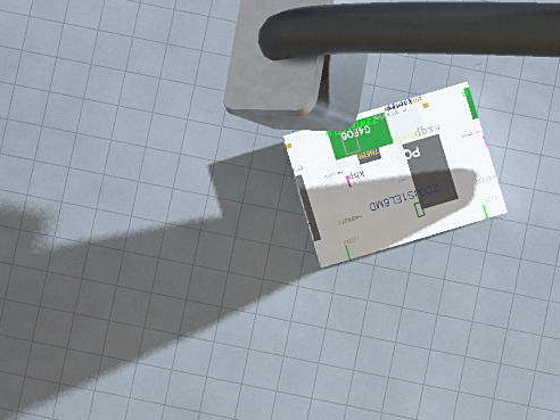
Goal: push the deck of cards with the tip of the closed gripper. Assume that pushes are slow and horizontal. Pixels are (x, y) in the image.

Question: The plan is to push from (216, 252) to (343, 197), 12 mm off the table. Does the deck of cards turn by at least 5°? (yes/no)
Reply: no

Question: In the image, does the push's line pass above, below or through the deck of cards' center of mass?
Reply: Through it

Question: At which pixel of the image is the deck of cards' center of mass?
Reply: (393, 176)

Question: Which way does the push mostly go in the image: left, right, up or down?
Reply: right
